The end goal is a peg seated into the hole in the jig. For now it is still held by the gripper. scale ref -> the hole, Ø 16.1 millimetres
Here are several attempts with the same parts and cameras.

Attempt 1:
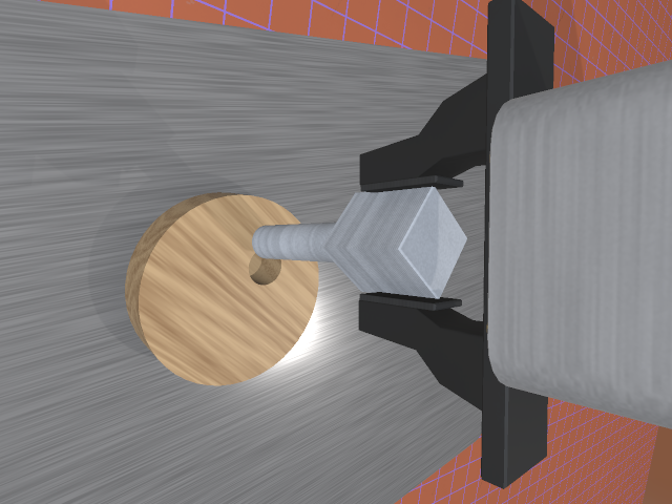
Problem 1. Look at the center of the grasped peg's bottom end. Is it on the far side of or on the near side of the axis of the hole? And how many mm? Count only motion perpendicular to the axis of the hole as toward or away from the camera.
Near side, 6.4 mm
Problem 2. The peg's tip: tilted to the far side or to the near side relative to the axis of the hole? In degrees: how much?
0°
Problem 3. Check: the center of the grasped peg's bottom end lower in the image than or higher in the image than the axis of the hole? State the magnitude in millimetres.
Higher, 9.7 mm

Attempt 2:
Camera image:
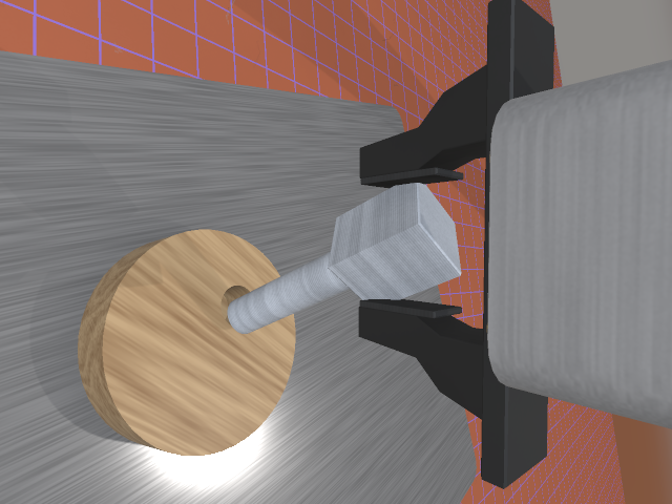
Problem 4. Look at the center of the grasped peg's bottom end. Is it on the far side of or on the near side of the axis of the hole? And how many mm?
Near side, 2.4 mm
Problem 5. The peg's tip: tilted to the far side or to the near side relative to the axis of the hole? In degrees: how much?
Near side, 6°
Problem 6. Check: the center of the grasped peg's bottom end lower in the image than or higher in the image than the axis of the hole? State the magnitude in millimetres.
Lower, 4.6 mm

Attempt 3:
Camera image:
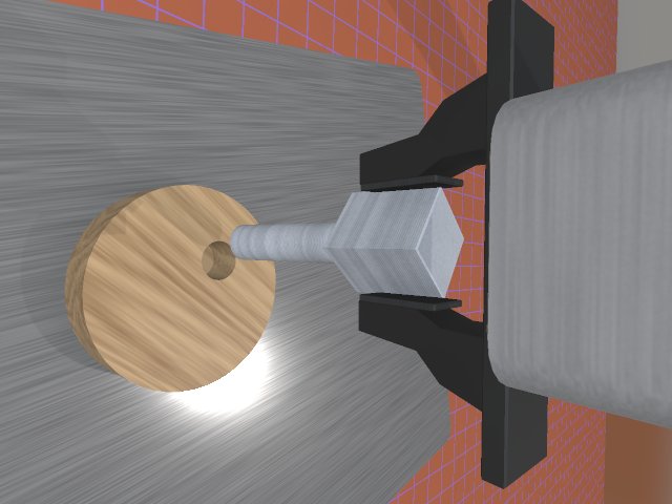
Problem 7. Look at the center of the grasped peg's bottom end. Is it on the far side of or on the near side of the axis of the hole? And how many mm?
Far side, 2.1 mm
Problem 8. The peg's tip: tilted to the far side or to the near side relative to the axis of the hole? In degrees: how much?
Near side, 5°
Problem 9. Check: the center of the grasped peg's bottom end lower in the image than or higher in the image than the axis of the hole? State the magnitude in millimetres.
Higher, 7.7 mm

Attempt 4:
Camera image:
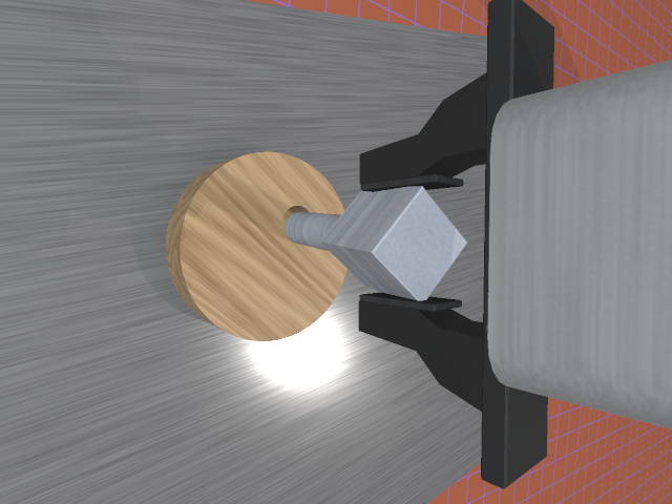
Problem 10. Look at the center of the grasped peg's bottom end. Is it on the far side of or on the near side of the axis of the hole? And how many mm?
Near side, 1.2 mm
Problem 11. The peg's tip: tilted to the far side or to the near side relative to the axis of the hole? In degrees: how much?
Far side, 8°
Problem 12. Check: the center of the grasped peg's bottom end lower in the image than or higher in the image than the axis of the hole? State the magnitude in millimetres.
Lower, 1.5 mm

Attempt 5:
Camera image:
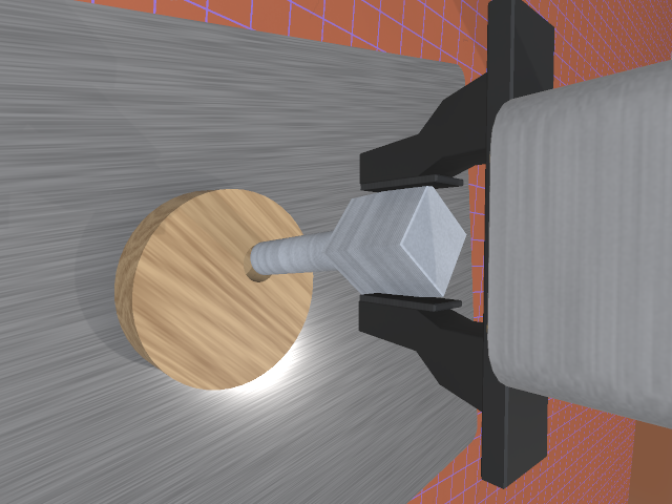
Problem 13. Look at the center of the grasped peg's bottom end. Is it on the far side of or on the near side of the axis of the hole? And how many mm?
Near side, 0.7 mm
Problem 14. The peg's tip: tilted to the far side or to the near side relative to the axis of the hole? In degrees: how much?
Far side, 2°
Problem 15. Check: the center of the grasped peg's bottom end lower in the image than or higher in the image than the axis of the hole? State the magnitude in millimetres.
Higher, 2.0 mm

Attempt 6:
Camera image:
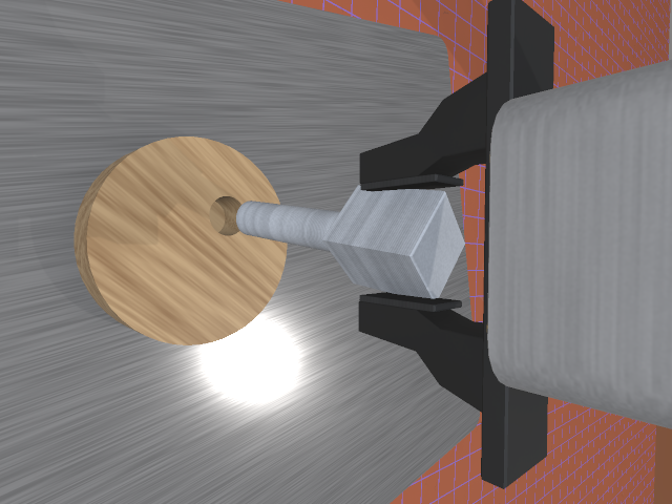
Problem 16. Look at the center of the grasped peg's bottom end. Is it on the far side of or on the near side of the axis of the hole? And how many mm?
Far side, 4.6 mm
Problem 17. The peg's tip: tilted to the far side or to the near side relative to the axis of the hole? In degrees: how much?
Near side, 7°
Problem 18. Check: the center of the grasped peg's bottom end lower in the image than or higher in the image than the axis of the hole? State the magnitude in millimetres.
Lower, 1.2 mm

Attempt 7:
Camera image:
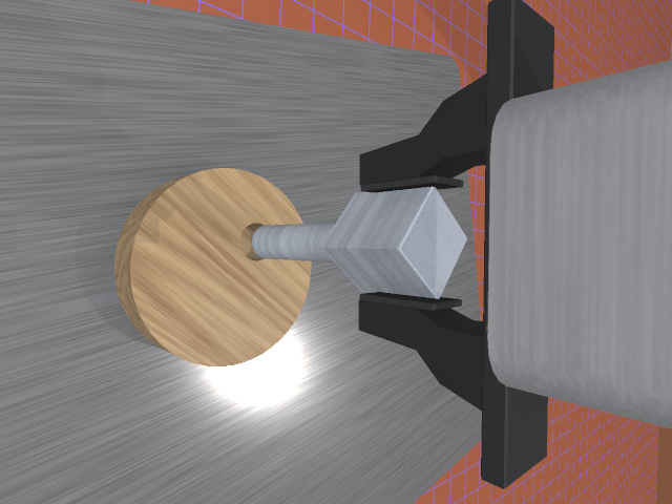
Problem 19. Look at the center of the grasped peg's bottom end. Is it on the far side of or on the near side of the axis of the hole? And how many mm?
0.0 mm
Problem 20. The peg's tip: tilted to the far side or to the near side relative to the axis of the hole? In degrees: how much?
0°
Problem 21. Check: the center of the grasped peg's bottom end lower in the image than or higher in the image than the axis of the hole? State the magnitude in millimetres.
0.0 mm
